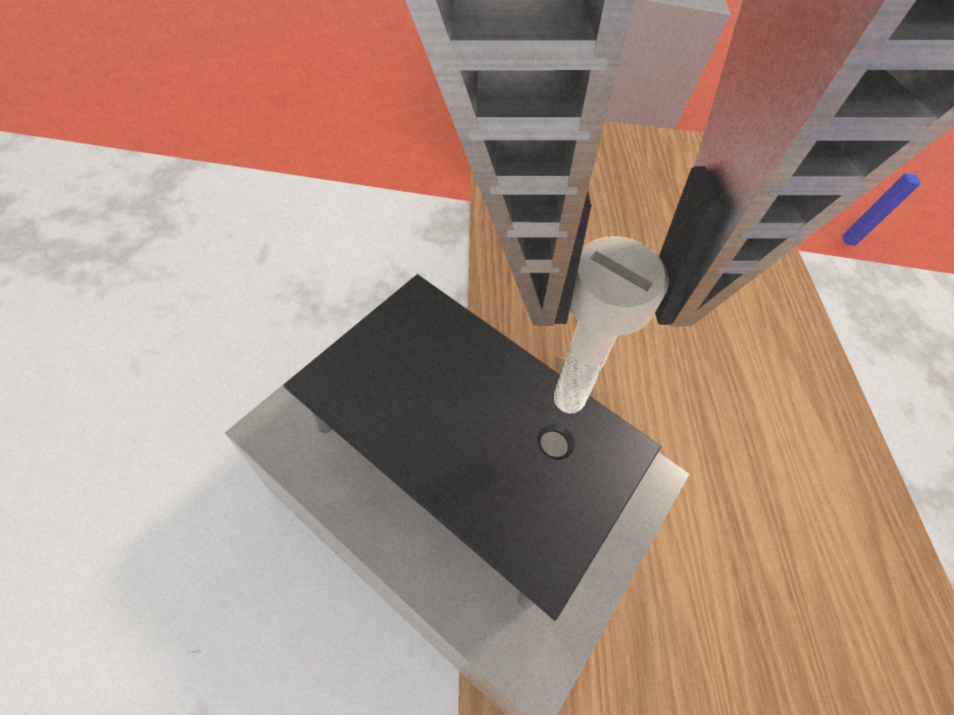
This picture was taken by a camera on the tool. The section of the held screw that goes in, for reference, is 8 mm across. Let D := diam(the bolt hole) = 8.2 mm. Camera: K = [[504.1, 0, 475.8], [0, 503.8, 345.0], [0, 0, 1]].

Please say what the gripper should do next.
Tilt the held screw's upper end 7° right and 4° toward the top of the picture, pivoting on its leading end. Move the held screw 2.7 mm right and 1.3 mm toward the bottom of the picture. Then guide it straight in.
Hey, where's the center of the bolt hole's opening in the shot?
(555, 441)
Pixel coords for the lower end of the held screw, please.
(569, 398)
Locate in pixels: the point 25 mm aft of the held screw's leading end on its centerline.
(588, 352)
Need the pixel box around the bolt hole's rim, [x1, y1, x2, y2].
[542, 428, 569, 455]
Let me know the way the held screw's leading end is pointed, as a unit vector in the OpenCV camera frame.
[0.01, 0.48, 0.88]
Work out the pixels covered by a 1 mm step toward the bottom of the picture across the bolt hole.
3.3
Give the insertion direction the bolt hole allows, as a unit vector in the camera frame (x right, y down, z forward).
[-0.11, 0.54, 0.84]
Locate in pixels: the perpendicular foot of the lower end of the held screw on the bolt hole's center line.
(580, 404)
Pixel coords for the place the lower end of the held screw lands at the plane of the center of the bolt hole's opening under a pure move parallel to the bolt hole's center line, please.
(546, 436)
